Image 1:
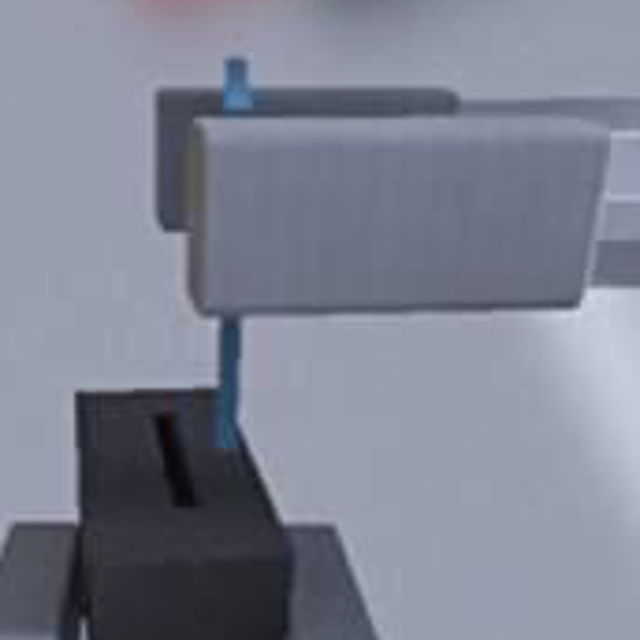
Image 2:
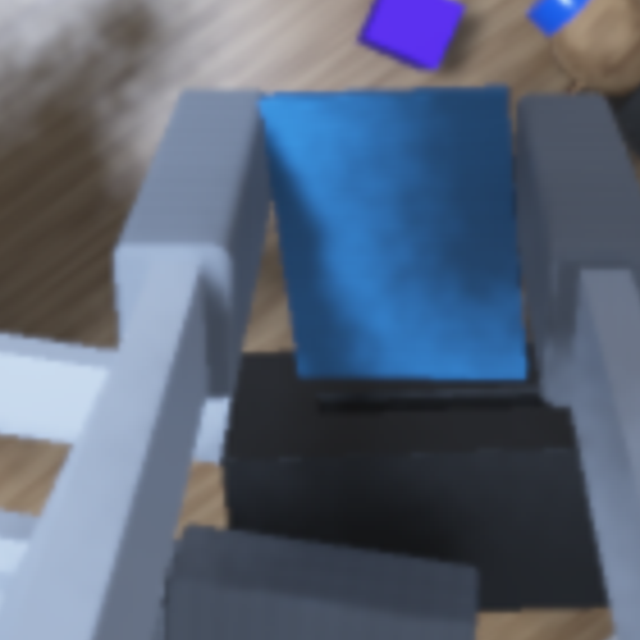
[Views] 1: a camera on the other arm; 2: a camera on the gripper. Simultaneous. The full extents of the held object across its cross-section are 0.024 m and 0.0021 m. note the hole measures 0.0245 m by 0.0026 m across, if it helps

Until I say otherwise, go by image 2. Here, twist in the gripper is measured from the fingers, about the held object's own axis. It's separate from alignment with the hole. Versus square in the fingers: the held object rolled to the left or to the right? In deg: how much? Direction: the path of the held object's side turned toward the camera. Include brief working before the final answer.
Across its leading end, its midline runs from [301, 371] to [526, 374]
Square in the fingers, that would run from [298, 381] to [526, 364]
So it's rolled about 8° to the left
=> left, 8 degrees
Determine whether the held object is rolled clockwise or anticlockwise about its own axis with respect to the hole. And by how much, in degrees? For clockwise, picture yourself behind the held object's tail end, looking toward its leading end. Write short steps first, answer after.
Across its leading end, its midline runs from [301, 371] to [526, 374]
Matched to the hole, that would run from [298, 383] to [525, 363]
So it's rolled about 10° clockwise
=> clockwise, 10 degrees
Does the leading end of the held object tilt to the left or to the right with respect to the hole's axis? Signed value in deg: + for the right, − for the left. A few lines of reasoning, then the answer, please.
Leading end at [411, 373]
30 mm back along its center line: [384, 111]
If it were straight, that would be at [403, 113]
The difference has a component of 19.6 px to the left
At about 10.43 px/mm, that's 19.6 / 10.43 = 1.9 mm
Its tail end leans asin(1.9 / 30) = 4° that way, so its leading end points to the right
=> 4
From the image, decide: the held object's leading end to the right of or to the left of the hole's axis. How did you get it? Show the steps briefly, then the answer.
Leading end at [411, 373], hole at [430, 400]
Gap along the axis ≈ 7.7 mm
Pushed straight in, it lands at [413, 432]
Its miss has a component of 17.3 px to the left
Scale that way ≈ 9.14 px/mm
Offset = 17.3 / 9.14 = 1.9 mm
=> left
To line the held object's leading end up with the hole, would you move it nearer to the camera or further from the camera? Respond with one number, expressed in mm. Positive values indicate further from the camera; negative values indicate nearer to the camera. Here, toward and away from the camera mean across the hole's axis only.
5.5
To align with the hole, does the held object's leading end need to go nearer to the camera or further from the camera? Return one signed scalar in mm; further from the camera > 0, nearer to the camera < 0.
5.5
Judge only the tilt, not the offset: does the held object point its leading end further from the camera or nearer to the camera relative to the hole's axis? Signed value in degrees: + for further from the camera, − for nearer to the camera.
-1
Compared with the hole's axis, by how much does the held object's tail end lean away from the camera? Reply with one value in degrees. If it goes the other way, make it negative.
1
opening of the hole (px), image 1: [173, 453]
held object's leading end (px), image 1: [226, 396]
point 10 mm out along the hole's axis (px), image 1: [175, 370]
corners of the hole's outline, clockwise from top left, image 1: [150, 410], [171, 410], [200, 505], [175, 506]
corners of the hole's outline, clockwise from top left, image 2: [320, 396], [538, 389], [541, 403], [320, 411]
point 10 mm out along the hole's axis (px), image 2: [428, 324]
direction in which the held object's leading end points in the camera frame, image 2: [0.10, 0.92, 0.37]
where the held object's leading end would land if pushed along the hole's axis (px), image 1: [223, 459]
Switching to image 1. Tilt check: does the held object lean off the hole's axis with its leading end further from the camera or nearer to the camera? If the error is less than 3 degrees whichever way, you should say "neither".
further
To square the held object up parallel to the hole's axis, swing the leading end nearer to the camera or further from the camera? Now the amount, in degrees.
nearer, 4 degrees
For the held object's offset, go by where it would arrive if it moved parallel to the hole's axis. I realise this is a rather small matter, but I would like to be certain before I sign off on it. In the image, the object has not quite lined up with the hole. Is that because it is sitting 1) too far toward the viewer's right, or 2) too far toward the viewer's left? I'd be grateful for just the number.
1
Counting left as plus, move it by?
5.7 mm
